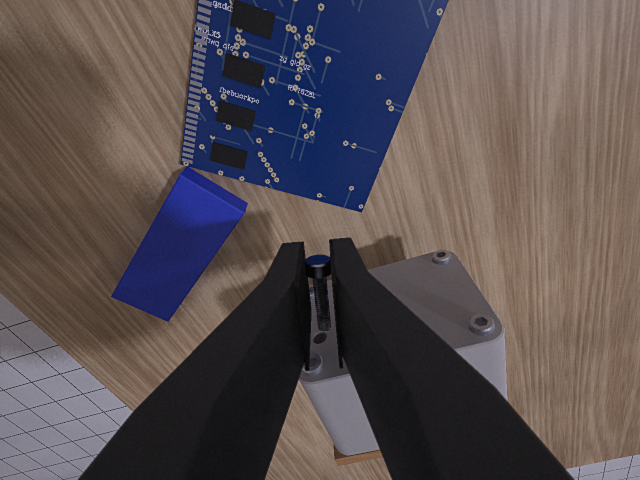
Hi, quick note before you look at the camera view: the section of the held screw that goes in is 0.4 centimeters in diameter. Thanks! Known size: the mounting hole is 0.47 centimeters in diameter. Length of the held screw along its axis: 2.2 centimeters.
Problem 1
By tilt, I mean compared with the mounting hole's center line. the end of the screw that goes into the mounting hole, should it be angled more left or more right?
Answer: right

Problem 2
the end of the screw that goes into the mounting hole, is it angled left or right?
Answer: left

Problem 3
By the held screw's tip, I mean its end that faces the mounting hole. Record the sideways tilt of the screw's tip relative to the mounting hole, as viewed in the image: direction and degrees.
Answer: Left, 15°

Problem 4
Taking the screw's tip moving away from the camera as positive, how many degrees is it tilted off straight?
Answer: -7°

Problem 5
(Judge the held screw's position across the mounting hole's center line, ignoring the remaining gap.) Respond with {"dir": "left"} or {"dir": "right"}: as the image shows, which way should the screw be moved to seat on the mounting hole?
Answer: {"dir": "left"}

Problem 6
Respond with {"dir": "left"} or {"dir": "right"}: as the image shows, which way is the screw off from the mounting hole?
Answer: {"dir": "right"}

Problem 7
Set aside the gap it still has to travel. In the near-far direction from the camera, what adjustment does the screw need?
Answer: Move it farther from the camera.

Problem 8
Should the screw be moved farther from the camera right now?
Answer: Yes

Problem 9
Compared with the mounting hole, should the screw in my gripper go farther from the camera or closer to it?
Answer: It should go farther from the camera.
